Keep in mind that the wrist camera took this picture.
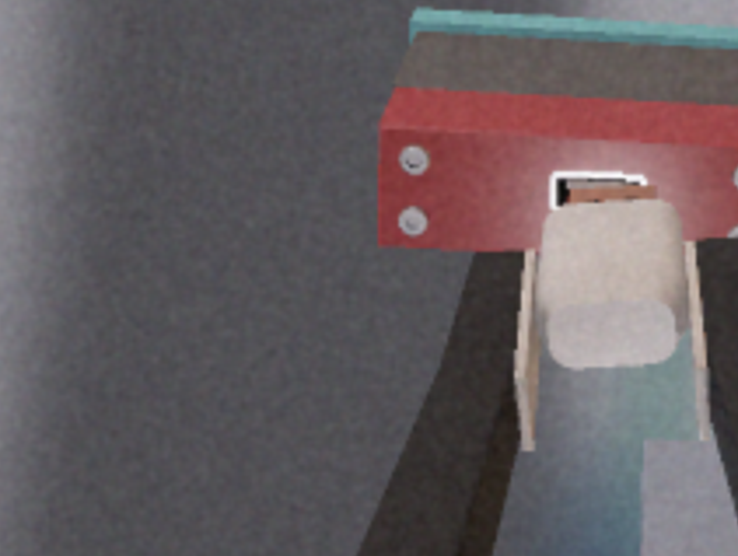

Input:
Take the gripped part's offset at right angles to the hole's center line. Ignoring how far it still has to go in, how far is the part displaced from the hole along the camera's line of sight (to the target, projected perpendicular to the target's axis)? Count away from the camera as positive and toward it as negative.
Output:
-4.0 mm
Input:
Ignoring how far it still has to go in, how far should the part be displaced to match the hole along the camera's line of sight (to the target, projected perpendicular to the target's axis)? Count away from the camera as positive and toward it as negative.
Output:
+4.0 mm
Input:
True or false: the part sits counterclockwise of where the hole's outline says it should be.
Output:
True.
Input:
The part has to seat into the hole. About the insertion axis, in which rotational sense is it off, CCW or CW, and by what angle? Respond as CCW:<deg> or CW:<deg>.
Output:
CCW:7
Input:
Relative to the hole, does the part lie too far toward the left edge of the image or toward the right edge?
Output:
It lies too far toward the right edge.
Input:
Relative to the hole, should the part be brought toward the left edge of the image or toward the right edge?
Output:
It should be brought toward the left edge.
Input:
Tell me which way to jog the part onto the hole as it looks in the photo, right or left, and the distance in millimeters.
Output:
Left, 2.2 millimeters
